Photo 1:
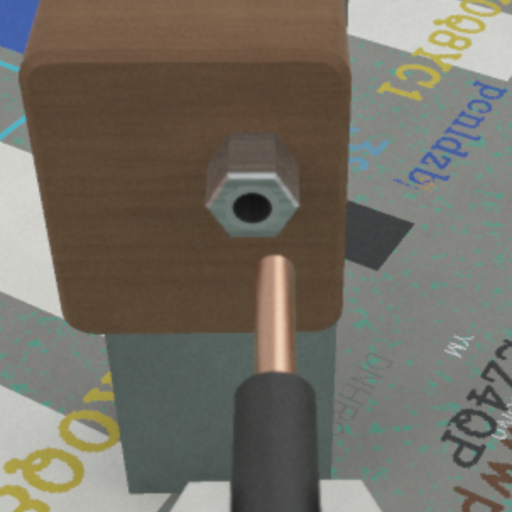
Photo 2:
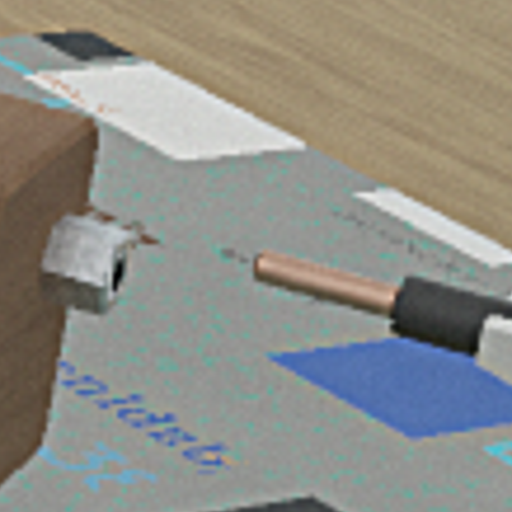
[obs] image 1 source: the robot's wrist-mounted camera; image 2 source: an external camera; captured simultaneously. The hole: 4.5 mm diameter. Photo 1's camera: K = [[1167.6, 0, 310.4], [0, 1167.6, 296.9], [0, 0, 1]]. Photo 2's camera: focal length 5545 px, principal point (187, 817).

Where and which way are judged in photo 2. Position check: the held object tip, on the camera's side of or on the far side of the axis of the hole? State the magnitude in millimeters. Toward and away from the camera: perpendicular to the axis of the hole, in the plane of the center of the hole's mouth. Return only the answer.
far side, 1 mm

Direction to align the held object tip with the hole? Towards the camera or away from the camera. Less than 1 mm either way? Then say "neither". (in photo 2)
neither
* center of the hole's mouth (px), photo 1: (252, 208)
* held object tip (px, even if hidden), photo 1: (274, 266)
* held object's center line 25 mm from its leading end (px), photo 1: (275, 460)
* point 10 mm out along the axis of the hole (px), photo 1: (251, 266)
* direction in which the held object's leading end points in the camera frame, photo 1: [-0.03, -0.68, 0.73]
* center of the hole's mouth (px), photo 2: (117, 274)
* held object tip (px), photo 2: (256, 264)
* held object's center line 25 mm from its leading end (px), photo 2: (457, 320)
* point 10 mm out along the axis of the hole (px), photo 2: (197, 296)
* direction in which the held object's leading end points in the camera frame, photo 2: [-0.94, -0.28, 0.21]
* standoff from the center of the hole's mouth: 16 mm
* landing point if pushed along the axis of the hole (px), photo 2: (131, 229)
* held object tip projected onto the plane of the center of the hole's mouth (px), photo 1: (274, 172)
